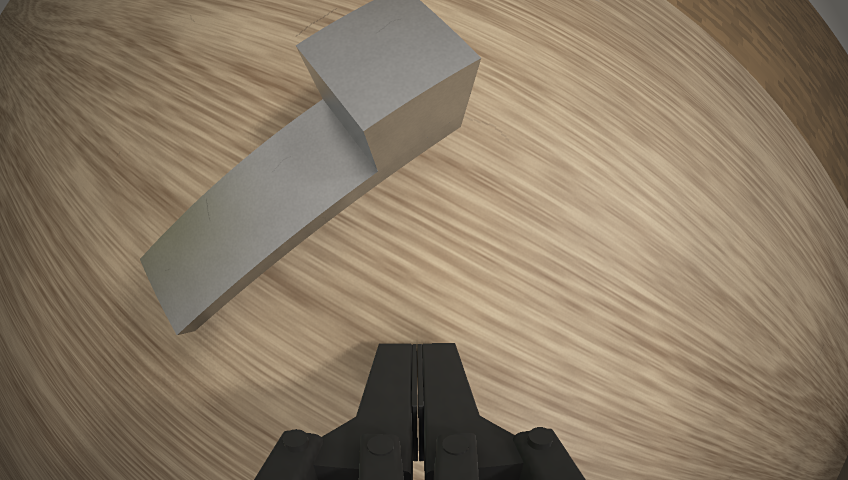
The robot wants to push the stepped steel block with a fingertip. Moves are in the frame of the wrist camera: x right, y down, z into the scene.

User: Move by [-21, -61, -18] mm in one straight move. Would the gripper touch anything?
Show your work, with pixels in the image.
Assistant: Path of the gripper's tip: [417, 371] to [321, 134]
Height above the table: 6 mm to 29 mm
After 54 mm, a finger hits the stepped steel block at [370, 148].
Answer: Yes.
